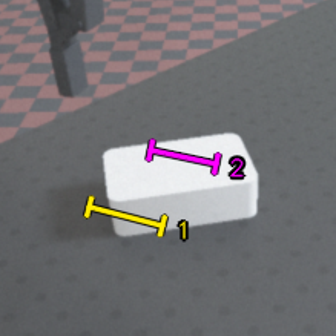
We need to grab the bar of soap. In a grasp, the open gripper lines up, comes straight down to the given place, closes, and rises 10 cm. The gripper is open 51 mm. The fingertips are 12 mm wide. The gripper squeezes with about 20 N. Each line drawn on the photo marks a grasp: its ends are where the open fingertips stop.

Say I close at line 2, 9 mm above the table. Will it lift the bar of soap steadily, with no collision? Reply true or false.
false
